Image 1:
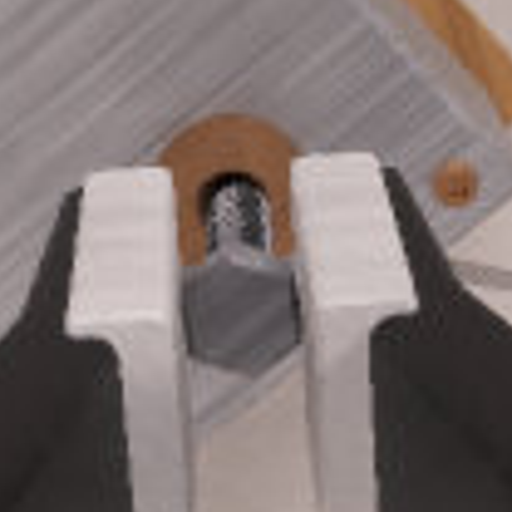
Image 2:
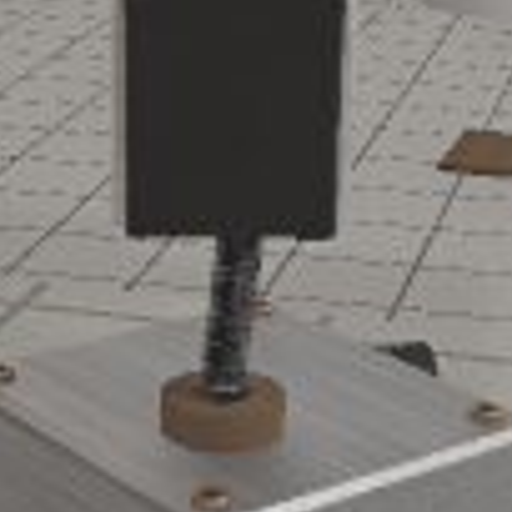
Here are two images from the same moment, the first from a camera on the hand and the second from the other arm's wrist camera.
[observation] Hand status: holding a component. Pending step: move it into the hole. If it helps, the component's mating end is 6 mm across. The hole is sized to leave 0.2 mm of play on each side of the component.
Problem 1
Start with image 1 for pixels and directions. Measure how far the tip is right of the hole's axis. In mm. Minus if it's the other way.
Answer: 0.6
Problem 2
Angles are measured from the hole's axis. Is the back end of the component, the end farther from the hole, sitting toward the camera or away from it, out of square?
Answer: Toward the camera
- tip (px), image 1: (239, 213)
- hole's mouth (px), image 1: (232, 205)
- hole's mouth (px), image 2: (222, 391)
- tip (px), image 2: (221, 382)
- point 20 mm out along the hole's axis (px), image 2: (225, 234)
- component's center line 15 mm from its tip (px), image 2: (237, 264)
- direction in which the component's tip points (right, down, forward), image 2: [-0.14, 0.94, 0.31]
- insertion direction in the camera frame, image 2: [-0.03, 0.94, 0.33]
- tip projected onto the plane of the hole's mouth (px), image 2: (221, 393)
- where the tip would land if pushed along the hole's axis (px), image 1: (239, 207)
